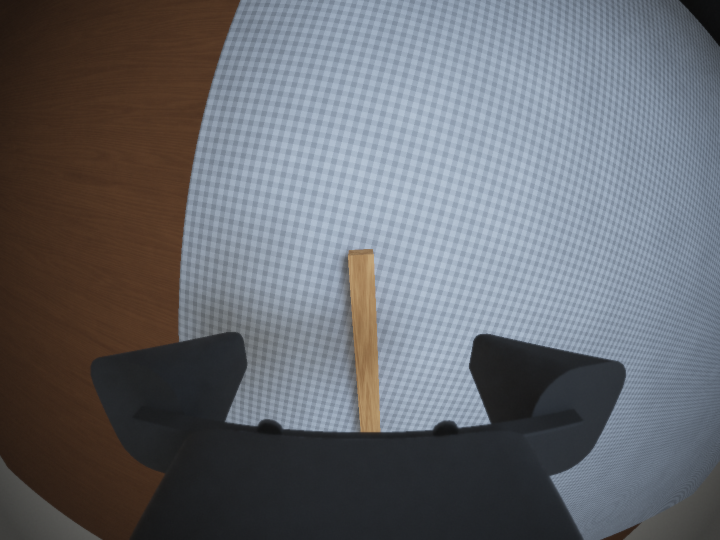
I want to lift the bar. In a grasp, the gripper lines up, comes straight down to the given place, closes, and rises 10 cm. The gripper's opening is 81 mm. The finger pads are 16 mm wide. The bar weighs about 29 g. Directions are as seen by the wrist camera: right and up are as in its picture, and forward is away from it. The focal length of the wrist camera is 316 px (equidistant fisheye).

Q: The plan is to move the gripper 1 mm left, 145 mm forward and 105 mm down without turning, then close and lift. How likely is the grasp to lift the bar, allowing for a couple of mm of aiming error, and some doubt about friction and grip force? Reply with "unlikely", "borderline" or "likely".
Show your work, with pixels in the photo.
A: Open fingertips: (311, 424) and (404, 424)
Their height above the table: 10 mm
Way in: clear.
The fingers overlap it by 7 mm from their tips.
Width at the pads: 16 mm
Once gripped, the pads press on it head-on.
Weight: about 29 g
Center of mass: (366, 358), 70 mm horizontally from the middle of where it's gripped
The pads can hold that.
Answer: likely

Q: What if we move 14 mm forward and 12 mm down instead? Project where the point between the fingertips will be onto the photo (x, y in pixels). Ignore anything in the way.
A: (358, 375)

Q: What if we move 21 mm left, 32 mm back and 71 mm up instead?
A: (277, 110)

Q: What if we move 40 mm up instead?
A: (358, 239)

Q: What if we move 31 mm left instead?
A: (270, 353)

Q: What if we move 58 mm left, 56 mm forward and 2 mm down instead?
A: (251, 328)

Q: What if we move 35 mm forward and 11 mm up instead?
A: (358, 312)

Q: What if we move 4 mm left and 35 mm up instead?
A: (346, 252)

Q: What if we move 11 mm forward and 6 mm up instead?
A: (358, 331)
